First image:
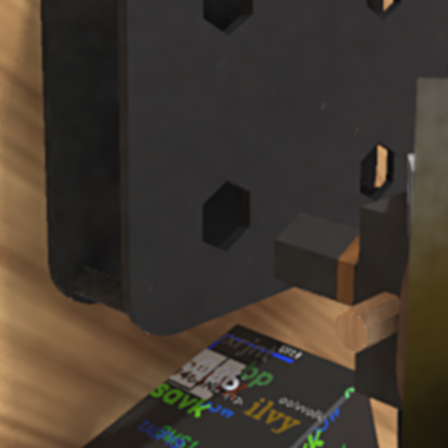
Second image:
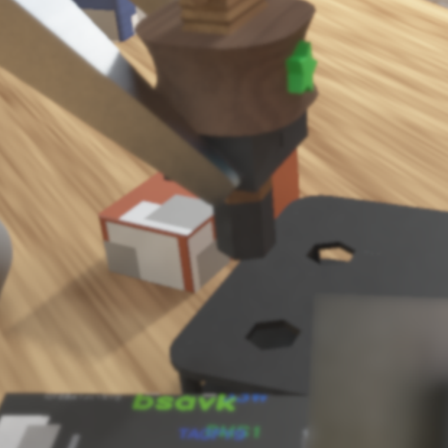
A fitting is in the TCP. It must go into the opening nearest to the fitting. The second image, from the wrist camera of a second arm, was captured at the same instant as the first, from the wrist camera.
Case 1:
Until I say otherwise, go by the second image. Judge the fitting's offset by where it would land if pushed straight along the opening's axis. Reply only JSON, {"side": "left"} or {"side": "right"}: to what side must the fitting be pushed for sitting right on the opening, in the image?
{"side": "right"}
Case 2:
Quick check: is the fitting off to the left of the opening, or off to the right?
It's off to the left.
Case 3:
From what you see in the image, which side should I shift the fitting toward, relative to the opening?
The right
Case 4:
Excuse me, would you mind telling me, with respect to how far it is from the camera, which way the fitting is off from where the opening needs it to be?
Too far from the camera
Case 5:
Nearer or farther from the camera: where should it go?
nearer
